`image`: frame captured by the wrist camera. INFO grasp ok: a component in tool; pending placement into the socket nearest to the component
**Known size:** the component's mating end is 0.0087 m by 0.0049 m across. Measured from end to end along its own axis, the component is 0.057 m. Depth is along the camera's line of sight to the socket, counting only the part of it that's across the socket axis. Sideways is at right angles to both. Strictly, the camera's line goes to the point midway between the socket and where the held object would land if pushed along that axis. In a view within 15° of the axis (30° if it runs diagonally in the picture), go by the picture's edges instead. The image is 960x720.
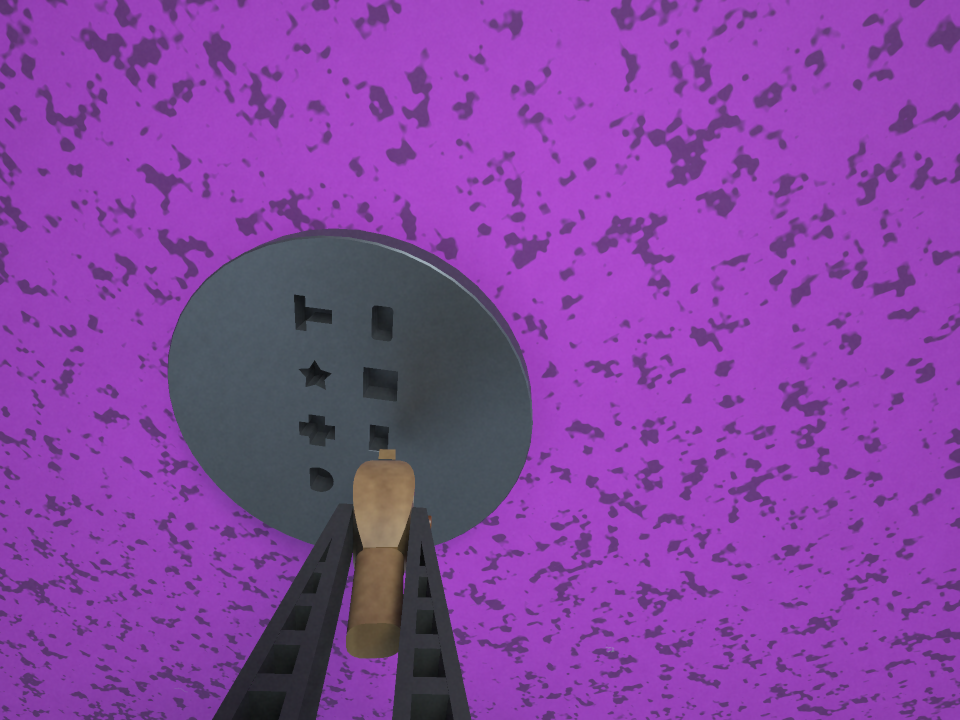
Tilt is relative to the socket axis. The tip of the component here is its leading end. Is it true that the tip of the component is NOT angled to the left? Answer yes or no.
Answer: no
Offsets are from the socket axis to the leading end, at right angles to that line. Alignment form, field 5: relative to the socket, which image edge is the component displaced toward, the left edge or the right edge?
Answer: Right edge
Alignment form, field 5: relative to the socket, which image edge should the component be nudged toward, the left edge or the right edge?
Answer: Left edge
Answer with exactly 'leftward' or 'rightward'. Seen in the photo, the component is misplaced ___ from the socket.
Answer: rightward
